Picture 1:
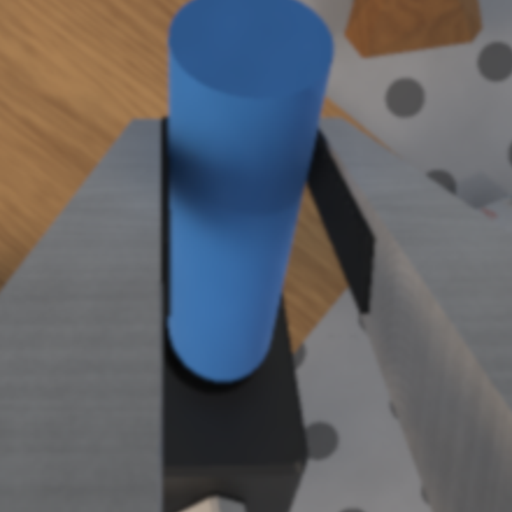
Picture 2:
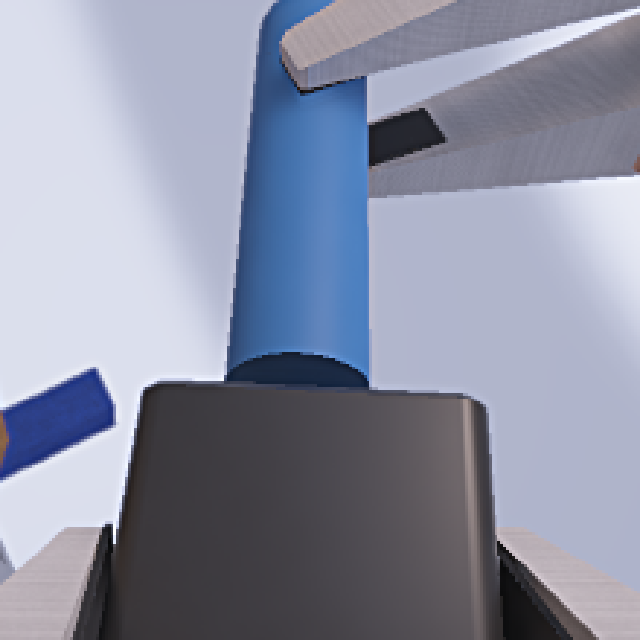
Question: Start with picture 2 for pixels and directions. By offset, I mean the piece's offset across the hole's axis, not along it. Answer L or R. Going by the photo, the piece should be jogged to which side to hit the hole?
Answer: L
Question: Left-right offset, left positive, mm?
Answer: -2.1 mm
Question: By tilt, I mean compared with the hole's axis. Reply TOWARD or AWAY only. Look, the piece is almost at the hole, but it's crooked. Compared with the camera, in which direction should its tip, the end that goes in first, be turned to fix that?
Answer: AWAY
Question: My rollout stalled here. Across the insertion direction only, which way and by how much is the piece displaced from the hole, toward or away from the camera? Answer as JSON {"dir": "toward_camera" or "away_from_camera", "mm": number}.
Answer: {"dir": "away_from_camera", "mm": 1.8}
